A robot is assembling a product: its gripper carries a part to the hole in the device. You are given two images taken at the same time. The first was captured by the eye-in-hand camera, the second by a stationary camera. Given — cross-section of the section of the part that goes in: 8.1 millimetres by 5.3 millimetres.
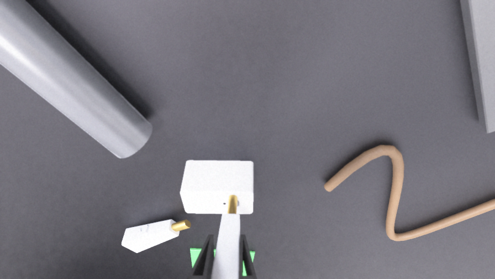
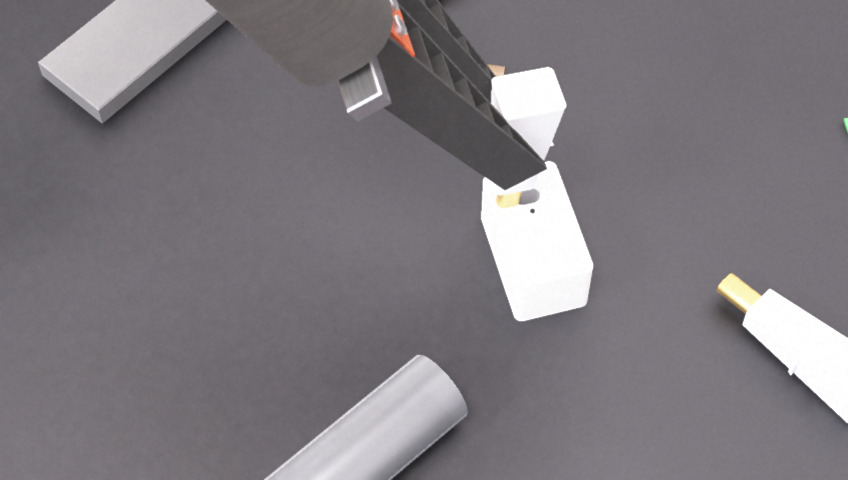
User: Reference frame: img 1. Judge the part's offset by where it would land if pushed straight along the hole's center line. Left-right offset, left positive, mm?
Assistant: 0.9 mm

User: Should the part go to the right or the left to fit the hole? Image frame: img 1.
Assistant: It should go to the right.

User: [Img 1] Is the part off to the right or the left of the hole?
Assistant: It's off to the left.

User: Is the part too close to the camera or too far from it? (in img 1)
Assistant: Too close

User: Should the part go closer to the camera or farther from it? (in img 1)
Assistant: Farther

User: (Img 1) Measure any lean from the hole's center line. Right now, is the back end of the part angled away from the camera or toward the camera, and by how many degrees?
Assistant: Away from the camera, 3.3 degrees

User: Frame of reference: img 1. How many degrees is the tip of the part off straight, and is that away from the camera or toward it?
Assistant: 3.3°, toward the camera

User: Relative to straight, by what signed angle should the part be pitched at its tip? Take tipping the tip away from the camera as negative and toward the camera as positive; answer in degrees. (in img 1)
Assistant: -3.3°
